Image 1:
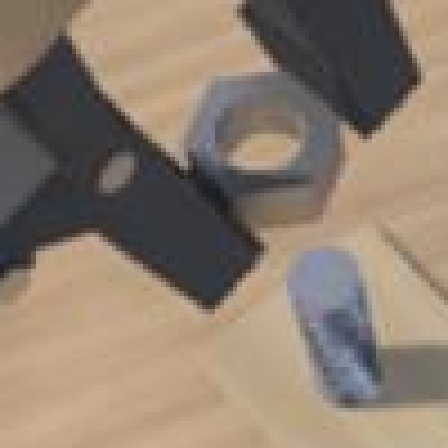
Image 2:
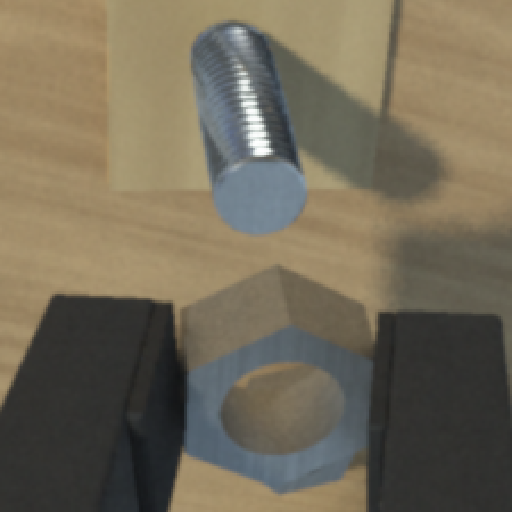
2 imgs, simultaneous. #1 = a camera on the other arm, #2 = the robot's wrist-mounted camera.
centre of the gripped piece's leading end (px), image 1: (270, 171)
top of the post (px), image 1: (323, 276)
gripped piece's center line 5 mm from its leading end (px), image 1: (264, 148)
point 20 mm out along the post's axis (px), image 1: (301, 194)
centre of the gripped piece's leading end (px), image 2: (269, 345)
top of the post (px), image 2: (261, 198)
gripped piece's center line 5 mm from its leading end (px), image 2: (277, 382)
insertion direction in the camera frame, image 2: [-0.20, -0.63, 0.75]
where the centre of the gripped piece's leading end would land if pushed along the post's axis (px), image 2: (238, 185)
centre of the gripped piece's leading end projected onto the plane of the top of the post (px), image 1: (301, 279)
